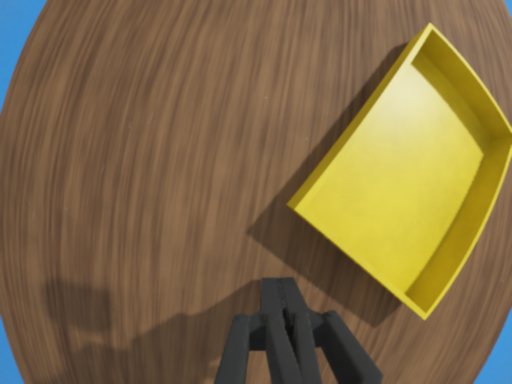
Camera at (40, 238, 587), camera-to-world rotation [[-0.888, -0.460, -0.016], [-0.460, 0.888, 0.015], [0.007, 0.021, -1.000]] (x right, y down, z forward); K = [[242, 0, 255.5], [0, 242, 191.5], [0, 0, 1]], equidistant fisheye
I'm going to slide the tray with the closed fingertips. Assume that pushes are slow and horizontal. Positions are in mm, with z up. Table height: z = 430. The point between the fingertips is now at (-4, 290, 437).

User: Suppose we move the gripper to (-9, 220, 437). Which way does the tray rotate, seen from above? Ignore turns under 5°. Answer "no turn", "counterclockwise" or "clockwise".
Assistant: clockwise

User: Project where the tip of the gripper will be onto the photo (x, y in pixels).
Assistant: (334, 197)

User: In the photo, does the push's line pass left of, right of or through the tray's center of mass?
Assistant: Left of it
